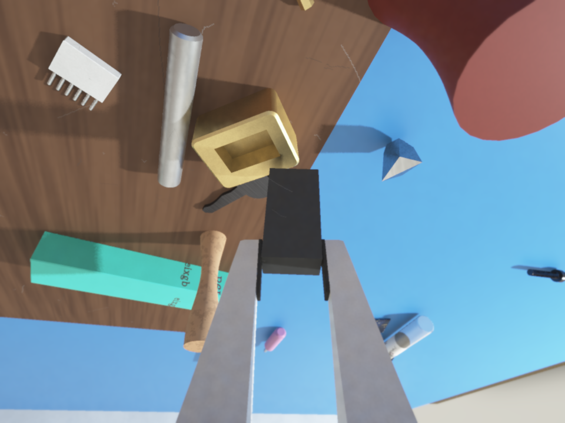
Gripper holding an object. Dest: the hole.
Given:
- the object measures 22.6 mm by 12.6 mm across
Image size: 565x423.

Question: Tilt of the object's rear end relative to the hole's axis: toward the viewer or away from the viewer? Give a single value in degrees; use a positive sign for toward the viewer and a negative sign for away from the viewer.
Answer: -1
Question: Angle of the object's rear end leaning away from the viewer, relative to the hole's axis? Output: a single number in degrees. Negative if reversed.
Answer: 1
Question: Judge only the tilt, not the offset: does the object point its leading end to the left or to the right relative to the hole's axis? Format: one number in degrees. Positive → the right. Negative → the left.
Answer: 5
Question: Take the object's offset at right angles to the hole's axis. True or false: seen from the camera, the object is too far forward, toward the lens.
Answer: False
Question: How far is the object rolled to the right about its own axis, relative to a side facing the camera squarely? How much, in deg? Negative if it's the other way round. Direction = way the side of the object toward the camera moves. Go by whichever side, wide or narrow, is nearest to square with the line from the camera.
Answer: 0
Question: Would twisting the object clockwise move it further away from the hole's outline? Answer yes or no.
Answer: Yes
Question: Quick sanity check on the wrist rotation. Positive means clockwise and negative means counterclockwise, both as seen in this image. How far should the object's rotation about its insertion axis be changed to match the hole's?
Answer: -22°
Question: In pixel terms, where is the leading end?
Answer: (293, 178)
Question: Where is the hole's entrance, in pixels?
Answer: (247, 152)
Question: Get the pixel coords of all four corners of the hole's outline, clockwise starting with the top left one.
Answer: (214, 149), (266, 129), (280, 155), (231, 173)
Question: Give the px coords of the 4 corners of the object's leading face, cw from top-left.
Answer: (269, 167), (318, 169), (316, 188), (270, 186)
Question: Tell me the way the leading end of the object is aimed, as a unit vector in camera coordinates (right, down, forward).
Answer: [0.04, -0.77, 0.64]
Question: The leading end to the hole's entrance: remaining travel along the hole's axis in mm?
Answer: 7 mm
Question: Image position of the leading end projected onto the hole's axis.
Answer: (247, 162)
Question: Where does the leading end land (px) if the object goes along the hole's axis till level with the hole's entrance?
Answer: (292, 168)
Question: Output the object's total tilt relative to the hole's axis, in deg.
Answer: 5 degrees
